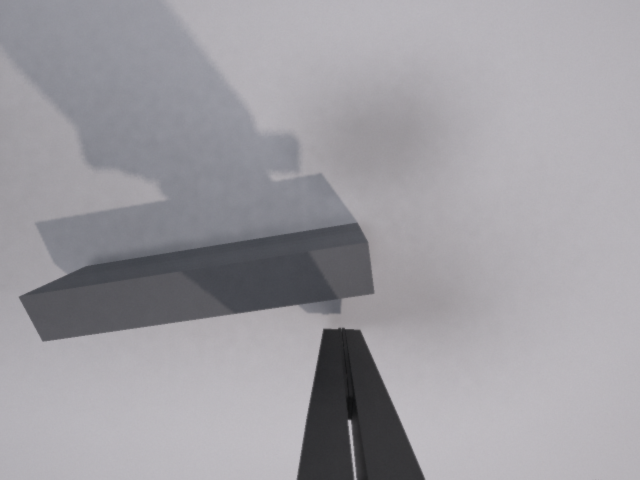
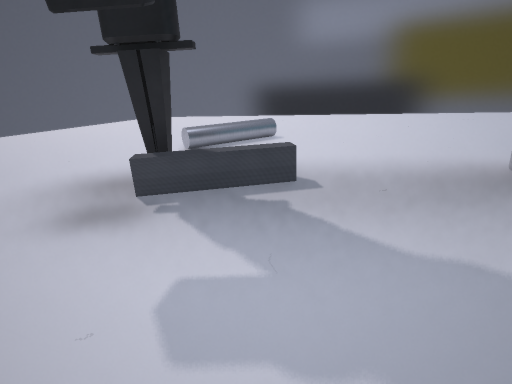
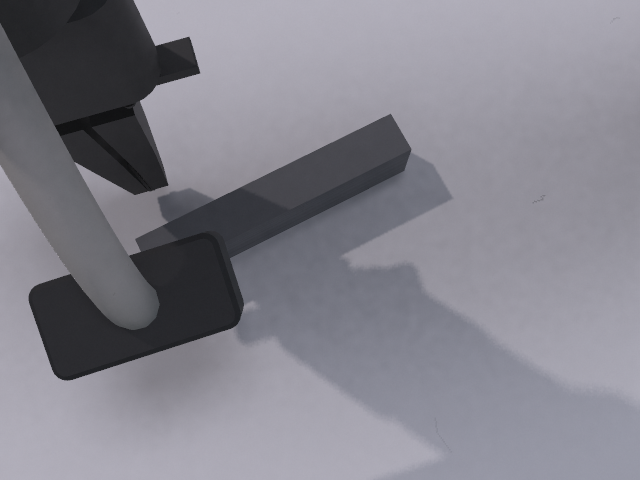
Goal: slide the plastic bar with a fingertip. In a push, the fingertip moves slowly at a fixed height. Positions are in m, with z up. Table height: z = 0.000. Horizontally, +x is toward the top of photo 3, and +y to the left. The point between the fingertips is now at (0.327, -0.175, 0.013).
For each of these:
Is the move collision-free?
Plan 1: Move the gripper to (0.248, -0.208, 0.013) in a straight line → No
